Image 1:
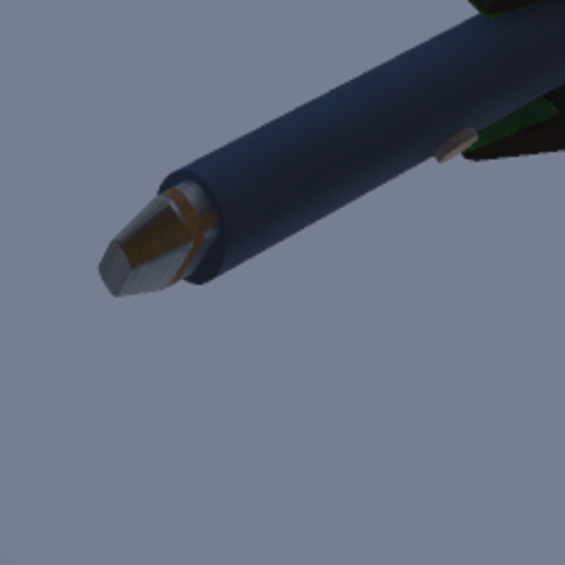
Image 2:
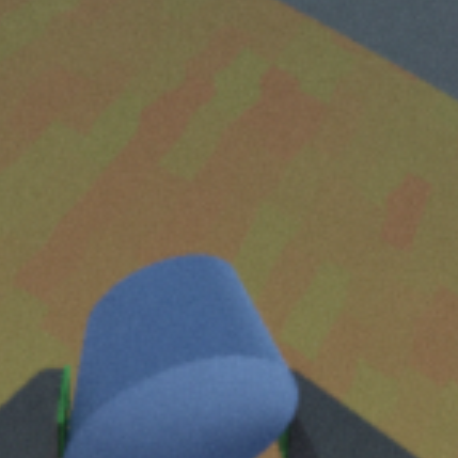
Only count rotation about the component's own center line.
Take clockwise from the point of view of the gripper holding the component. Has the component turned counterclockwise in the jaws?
Yes
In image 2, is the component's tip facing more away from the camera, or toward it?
Away
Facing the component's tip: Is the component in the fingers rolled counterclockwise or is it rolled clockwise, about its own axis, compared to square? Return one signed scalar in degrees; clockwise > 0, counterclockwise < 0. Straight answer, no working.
25.3
